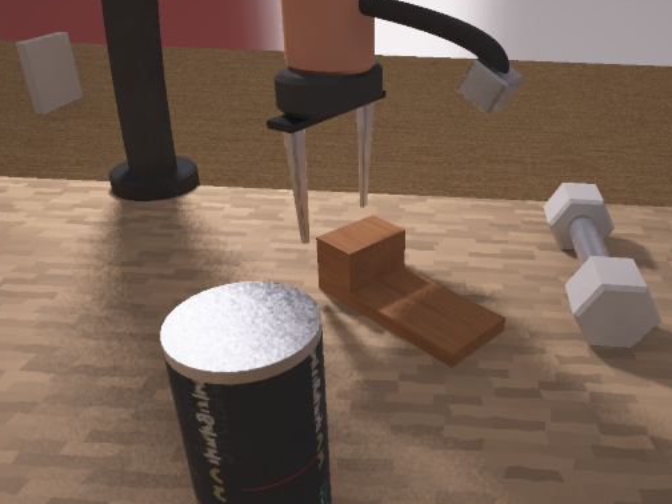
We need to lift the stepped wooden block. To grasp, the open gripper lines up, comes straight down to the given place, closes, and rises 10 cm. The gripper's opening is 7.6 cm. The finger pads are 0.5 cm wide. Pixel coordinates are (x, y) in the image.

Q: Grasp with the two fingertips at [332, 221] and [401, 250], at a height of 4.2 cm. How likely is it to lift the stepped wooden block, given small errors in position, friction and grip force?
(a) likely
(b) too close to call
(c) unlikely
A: a
